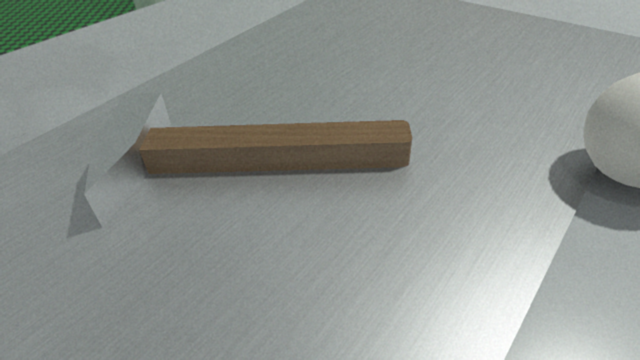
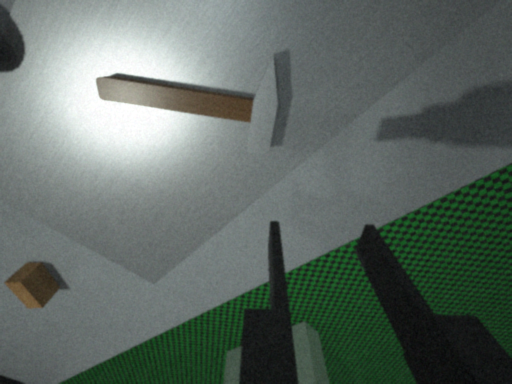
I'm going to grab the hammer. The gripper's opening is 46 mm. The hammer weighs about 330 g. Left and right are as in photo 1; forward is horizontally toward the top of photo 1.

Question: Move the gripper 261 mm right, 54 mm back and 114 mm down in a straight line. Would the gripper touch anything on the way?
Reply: Yes.
